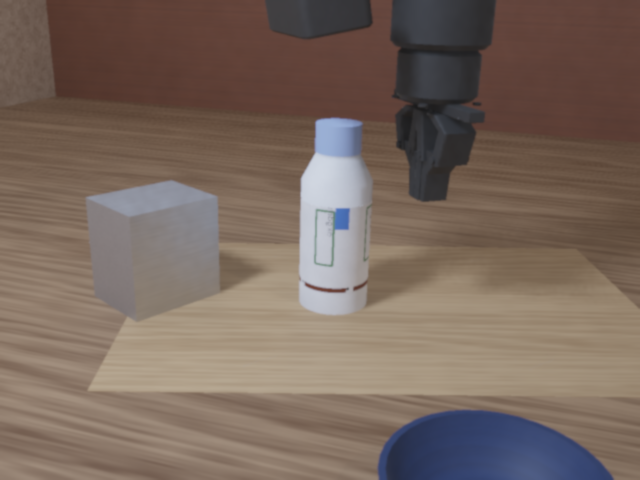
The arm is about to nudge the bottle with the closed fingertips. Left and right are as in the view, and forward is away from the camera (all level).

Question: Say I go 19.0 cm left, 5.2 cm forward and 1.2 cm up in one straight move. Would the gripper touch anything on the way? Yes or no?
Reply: Yes
